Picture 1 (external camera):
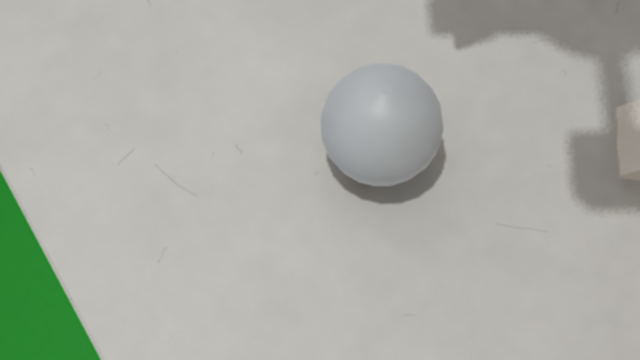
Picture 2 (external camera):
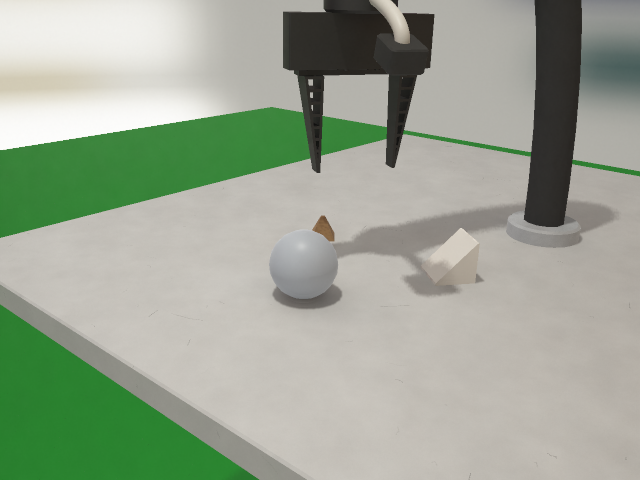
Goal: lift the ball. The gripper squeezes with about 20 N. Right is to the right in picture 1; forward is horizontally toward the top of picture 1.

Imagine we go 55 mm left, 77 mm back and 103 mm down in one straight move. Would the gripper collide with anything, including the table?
Yes.
